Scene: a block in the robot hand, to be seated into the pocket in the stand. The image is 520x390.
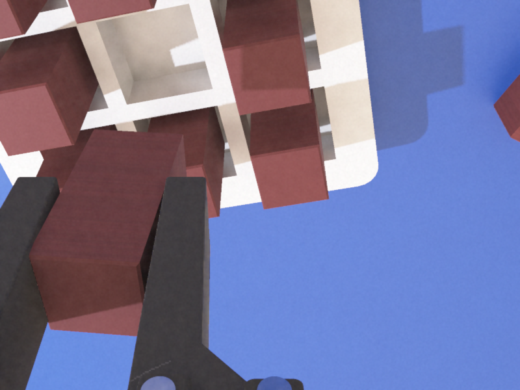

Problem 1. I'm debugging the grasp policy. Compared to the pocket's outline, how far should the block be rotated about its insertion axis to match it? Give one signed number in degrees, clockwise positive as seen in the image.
-12°

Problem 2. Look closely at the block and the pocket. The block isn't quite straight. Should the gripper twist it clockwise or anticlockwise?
anticlockwise

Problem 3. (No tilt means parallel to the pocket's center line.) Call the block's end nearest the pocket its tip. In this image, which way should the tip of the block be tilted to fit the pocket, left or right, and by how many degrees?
Left, 5 degrees

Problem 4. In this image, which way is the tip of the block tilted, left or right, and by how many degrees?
Right, 5 degrees

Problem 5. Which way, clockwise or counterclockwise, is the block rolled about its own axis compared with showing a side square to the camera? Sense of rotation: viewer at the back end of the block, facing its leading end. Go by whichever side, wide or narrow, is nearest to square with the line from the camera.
counterclockwise

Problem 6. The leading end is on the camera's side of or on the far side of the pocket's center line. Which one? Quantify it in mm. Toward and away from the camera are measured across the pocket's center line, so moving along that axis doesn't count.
1.3 mm to the camera's side

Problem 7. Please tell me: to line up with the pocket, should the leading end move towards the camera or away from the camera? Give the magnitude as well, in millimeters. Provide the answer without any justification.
1.3 mm away

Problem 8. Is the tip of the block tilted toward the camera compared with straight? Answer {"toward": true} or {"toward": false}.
{"toward": true}

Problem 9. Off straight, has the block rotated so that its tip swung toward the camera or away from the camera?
Toward the camera

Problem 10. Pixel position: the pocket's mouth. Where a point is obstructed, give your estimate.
[156, 56]

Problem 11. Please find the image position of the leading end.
[143, 166]

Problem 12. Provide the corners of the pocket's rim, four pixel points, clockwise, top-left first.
[95, 22], [189, 3], [212, 88], [126, 104]

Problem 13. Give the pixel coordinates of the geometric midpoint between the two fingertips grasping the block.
[117, 214]

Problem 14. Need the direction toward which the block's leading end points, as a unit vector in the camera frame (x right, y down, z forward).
[0.10, -0.62, 0.78]

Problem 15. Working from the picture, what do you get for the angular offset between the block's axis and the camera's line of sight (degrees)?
39

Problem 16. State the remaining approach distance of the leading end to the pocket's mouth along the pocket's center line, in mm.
55.1 mm

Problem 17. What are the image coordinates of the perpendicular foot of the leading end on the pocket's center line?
[126, 167]

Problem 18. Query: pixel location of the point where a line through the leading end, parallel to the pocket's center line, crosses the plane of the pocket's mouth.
[170, 56]

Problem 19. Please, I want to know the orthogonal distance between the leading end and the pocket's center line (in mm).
4.0
